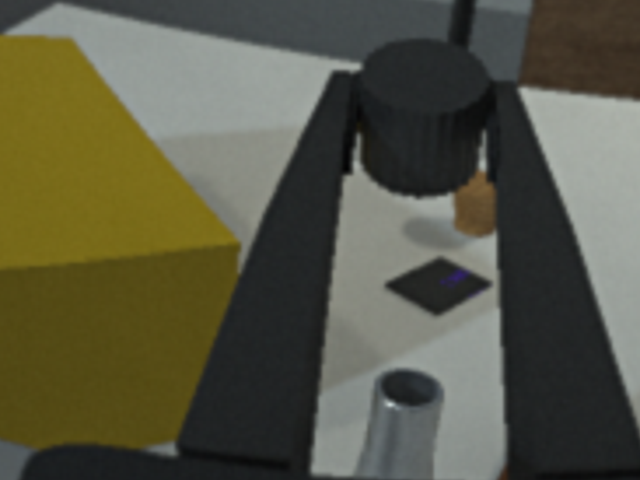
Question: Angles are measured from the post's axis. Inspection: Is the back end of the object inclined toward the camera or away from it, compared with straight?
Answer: The back end is inclined 18° toward the camera.
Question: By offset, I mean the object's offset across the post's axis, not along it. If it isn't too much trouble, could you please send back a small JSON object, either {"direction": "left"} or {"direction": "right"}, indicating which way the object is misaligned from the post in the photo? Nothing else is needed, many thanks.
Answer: {"direction": "left"}
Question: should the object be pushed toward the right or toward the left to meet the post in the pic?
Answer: toward the right
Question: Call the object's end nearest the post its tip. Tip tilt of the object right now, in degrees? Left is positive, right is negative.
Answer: -4°
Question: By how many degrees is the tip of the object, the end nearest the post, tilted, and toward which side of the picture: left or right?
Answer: 4° to the right
